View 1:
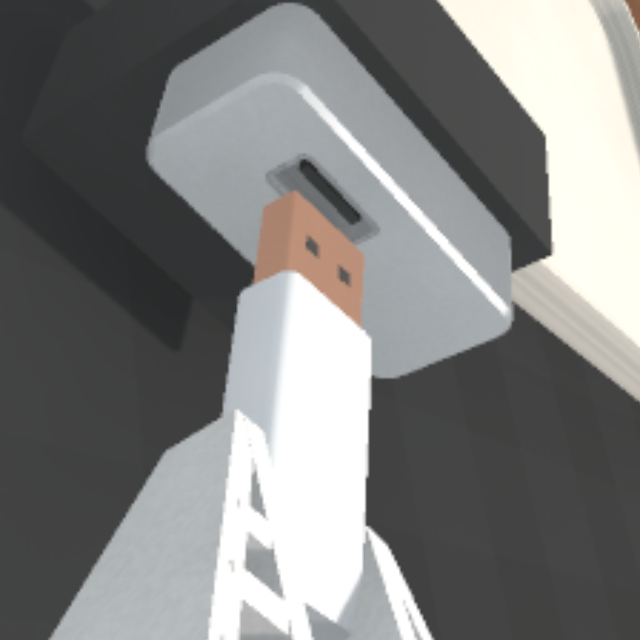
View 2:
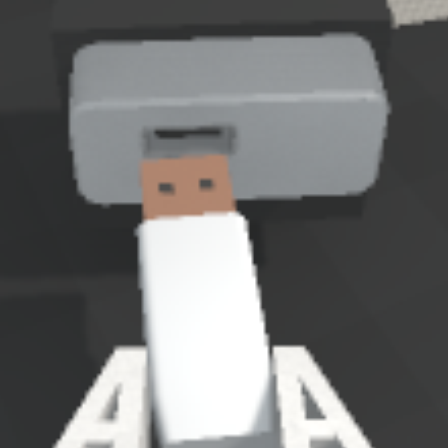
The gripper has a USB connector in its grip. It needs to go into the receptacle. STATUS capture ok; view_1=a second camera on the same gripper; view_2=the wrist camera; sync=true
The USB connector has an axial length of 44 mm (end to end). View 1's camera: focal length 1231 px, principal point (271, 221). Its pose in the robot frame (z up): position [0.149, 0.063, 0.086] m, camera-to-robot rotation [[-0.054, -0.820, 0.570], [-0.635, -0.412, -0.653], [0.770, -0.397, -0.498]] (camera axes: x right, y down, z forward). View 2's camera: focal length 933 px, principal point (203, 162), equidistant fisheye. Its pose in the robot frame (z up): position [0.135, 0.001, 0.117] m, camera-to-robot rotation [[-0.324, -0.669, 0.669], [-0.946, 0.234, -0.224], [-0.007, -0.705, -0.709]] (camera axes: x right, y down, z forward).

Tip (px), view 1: (314, 230)
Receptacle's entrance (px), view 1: (323, 204)
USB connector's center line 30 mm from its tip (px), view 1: (292, 470)
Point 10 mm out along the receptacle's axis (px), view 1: (314, 267)
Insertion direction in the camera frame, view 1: [0.12, -0.67, 0.73]
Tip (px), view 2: (183, 167)
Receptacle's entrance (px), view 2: (189, 142)
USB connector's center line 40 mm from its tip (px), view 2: (215, 420)
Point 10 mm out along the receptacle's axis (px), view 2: (192, 193)
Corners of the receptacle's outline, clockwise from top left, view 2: (145, 131), (233, 127), (232, 152), (146, 156)
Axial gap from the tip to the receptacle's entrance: 5.5 mm
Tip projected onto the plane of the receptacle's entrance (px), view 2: (181, 140)
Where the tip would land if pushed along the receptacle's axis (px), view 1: (319, 196)
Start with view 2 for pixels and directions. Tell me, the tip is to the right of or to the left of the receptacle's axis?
Left
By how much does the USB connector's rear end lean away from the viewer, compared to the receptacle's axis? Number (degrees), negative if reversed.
0
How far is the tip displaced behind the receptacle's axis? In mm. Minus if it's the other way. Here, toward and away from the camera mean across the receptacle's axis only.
-0.4
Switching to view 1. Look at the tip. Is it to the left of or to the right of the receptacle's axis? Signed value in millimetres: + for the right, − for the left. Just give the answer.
-0.5
